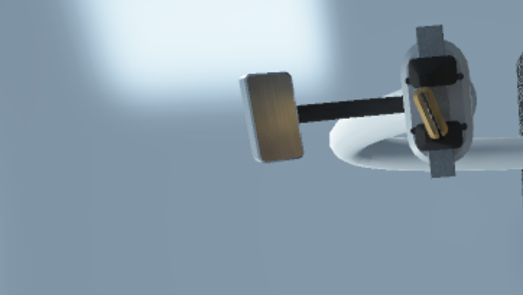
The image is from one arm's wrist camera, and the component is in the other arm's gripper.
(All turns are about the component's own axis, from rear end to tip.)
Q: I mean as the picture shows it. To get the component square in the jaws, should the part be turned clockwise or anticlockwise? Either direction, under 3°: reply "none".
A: clockwise
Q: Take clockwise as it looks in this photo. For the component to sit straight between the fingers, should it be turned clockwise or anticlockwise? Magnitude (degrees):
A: clockwise, 18.3°
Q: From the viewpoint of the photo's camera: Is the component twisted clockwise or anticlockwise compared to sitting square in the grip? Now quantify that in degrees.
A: anticlockwise, 18.3°
